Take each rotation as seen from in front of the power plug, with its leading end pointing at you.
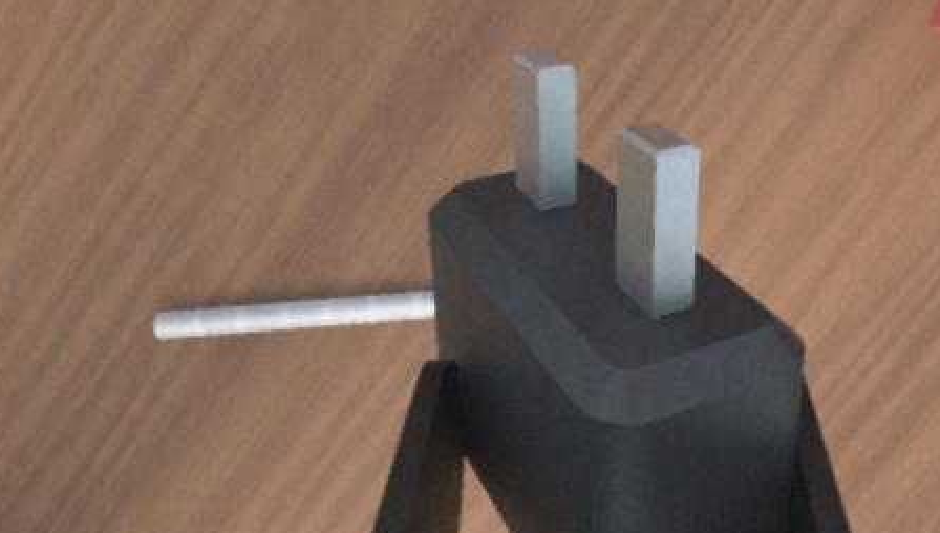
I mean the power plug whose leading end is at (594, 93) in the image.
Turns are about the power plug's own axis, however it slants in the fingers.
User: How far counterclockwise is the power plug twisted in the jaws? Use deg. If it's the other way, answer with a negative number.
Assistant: 28.6

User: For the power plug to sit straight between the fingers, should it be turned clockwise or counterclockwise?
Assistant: clockwise
